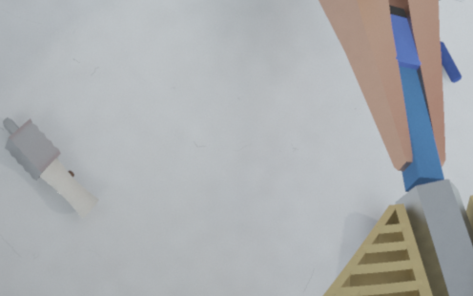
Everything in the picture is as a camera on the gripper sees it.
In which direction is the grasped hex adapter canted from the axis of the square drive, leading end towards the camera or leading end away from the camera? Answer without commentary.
towards
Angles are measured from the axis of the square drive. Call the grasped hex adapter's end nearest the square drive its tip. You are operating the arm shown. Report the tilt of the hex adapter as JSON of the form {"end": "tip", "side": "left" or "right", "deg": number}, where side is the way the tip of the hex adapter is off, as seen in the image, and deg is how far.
{"end": "tip", "side": "left", "deg": 6}
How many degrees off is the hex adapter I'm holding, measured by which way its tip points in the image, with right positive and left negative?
-6°
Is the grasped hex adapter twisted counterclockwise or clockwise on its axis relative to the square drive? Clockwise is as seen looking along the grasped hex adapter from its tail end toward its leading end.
counterclockwise
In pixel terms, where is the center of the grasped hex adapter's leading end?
[426, 195]
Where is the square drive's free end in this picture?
[424, 185]
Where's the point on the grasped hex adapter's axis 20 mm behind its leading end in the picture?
[445, 253]
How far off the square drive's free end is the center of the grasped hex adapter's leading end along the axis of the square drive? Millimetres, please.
3 mm
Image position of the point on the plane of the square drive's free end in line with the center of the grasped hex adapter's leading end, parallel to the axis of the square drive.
[424, 185]
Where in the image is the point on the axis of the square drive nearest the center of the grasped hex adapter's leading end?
[426, 195]
